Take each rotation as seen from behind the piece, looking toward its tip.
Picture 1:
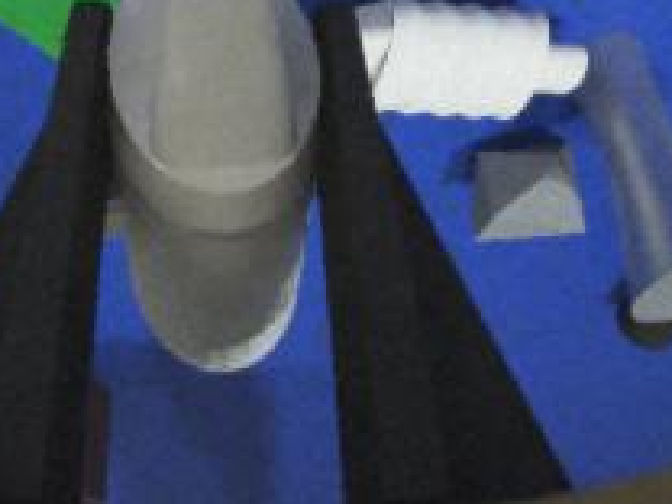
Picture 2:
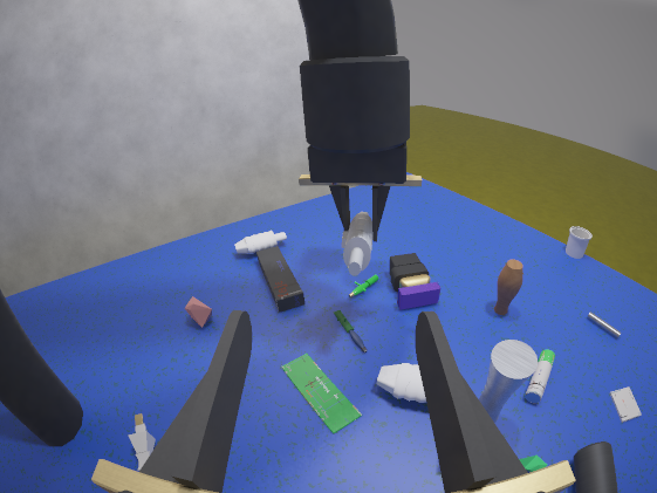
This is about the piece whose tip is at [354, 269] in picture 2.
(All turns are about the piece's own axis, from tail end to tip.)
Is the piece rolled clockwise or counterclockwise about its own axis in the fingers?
Counterclockwise
